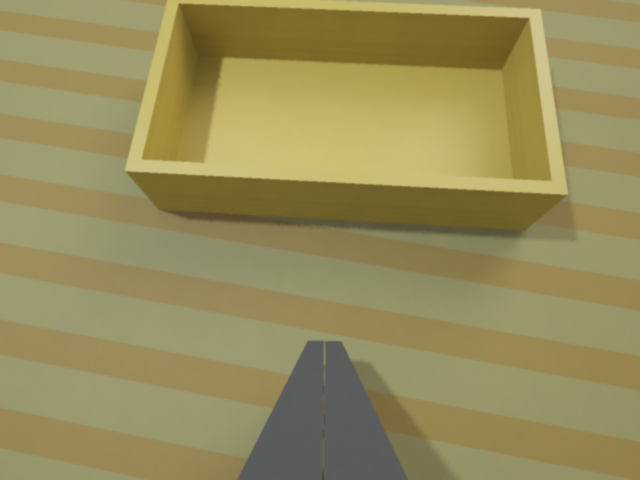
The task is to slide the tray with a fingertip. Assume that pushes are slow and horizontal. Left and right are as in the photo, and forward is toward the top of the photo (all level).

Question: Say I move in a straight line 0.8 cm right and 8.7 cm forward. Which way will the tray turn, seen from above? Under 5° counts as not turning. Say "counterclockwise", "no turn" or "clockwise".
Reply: no turn

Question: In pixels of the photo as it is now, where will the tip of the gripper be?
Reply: [346, 103]

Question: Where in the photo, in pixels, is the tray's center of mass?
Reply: [345, 118]

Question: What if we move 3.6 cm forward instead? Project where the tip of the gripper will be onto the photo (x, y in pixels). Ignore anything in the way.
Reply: [324, 240]

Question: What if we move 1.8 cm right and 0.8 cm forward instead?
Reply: [387, 329]
